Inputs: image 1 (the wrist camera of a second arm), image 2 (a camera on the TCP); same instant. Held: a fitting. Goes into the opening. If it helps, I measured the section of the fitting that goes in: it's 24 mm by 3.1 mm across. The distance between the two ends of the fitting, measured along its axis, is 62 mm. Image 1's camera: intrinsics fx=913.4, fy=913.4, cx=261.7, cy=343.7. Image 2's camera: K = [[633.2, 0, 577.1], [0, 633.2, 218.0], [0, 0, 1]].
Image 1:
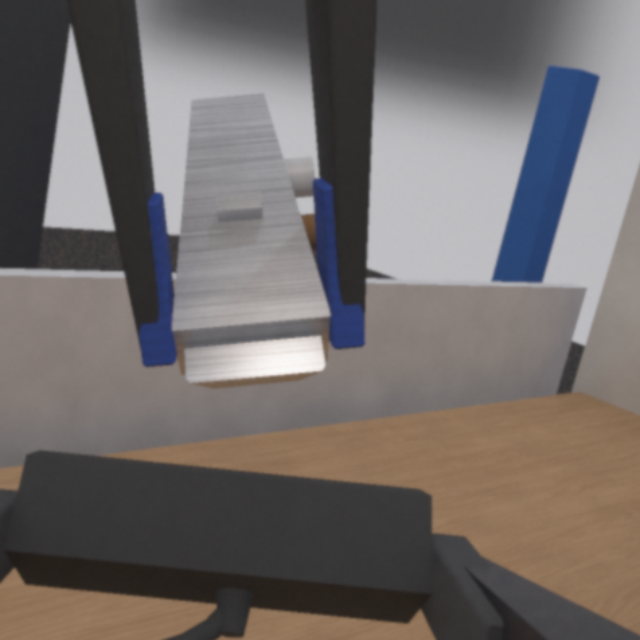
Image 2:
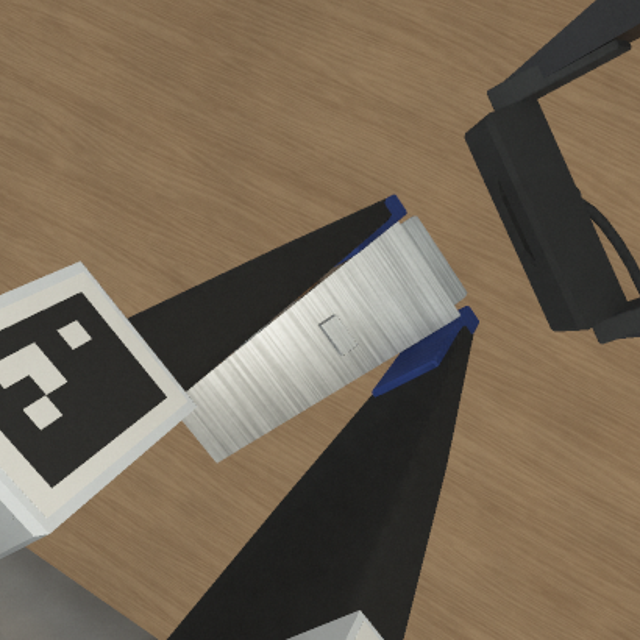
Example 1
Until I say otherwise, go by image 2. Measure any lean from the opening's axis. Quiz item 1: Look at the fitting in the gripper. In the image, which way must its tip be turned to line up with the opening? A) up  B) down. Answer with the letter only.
B

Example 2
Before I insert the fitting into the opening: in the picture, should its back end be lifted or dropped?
Lifted

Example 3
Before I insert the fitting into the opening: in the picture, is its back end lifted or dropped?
Dropped

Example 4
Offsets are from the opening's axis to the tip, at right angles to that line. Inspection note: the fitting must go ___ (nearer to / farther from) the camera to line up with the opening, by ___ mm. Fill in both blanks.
Nearer to, 2 mm

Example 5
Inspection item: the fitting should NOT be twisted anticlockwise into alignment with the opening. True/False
False

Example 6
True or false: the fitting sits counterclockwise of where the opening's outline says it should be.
False.

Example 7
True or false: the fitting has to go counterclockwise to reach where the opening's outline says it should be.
True.
